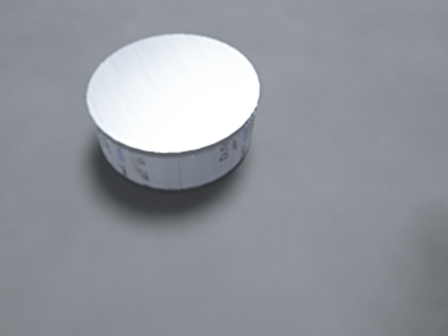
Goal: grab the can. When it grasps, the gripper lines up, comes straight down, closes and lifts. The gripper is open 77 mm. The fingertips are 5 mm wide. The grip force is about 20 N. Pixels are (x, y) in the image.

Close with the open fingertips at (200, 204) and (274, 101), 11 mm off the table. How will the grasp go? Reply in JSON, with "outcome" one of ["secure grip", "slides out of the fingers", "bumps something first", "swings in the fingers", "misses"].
{"outcome": "slides out of the fingers"}
